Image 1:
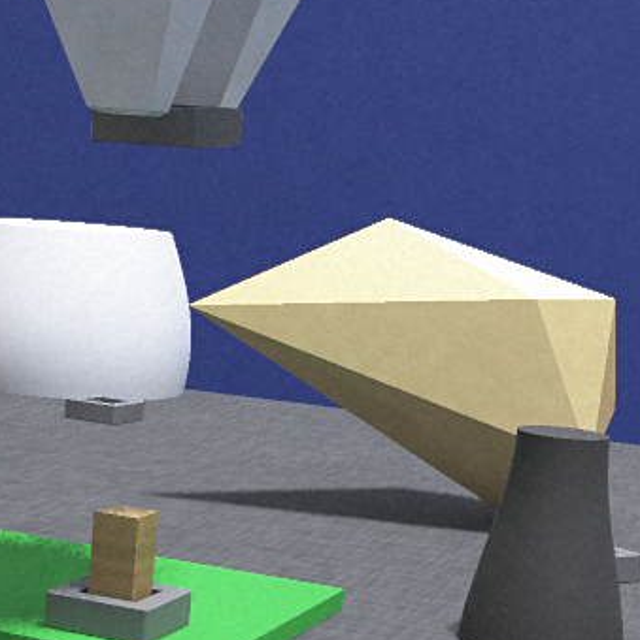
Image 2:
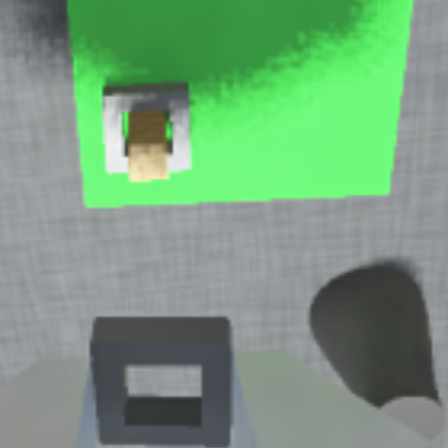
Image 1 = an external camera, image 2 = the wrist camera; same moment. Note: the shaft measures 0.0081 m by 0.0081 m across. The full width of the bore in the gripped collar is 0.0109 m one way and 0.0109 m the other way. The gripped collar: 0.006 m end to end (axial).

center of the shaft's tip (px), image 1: (126, 511)
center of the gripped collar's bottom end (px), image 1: (166, 143)
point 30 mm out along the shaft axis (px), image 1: (140, 332)
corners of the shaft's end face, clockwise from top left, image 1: (94, 511), (115, 504), (158, 511), (138, 518)
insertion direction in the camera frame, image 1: [-0.08, 0.99, 0.15]
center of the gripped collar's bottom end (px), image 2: (163, 367)
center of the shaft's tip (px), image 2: (148, 162)
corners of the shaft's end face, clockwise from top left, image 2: (127, 145), (167, 143), (168, 179), (129, 180)
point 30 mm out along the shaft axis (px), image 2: (150, 242)
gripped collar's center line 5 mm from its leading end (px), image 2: (162, 391)
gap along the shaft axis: 60.8 mm
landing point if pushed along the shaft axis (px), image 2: (154, 168)
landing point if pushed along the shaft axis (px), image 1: (137, 511)
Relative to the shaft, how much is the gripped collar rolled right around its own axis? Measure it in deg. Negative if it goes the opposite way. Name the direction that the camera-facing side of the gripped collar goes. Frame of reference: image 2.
0
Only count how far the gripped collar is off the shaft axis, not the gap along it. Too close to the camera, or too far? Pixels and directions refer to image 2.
Too far.
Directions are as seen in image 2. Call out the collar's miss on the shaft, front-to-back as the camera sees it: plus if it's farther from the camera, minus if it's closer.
+1.4 mm
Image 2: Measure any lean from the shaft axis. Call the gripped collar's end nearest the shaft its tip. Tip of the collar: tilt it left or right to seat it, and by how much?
Left by 4°
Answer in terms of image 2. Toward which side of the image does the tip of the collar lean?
Right
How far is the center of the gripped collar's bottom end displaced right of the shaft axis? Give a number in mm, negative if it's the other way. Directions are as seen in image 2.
1.3
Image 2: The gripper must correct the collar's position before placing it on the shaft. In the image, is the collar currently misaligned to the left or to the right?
To the right
